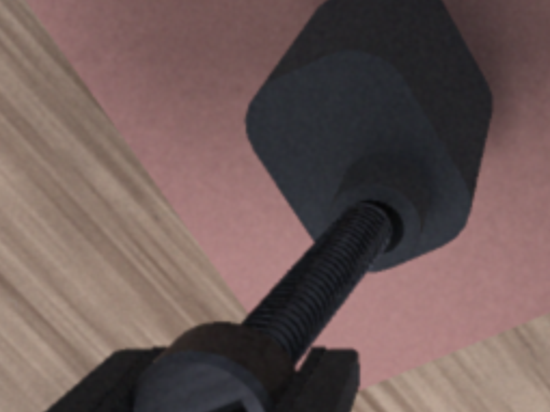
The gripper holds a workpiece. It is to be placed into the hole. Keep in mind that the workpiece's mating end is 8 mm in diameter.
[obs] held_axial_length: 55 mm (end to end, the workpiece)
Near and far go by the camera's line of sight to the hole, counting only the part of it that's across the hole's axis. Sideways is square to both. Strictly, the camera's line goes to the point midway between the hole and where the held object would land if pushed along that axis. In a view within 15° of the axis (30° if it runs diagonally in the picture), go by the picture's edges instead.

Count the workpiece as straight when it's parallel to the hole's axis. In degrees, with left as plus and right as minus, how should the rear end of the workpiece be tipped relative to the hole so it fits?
-8°
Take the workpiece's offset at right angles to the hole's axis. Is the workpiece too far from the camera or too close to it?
Too close to the camera, by 2.6 mm.
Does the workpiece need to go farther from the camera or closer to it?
Farther from the camera, by 2.6 mm.
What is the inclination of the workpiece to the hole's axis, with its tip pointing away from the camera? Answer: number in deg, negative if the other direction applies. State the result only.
5
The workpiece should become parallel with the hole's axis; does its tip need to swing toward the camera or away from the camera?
Toward
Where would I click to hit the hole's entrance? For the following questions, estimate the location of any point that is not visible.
x=373, y=227
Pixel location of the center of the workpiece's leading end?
x=365, y=227
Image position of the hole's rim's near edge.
x=382, y=202
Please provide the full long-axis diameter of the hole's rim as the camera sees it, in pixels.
63
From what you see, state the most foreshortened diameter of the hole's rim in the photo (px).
53
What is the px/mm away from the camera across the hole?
5.9
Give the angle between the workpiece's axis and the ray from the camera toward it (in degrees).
27
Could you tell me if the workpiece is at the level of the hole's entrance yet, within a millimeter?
No
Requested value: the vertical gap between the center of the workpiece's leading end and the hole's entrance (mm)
5.3
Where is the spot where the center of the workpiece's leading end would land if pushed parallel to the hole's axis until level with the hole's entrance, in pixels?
x=372, y=210
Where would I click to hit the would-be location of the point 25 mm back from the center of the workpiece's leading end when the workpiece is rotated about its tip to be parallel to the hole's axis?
x=328, y=324
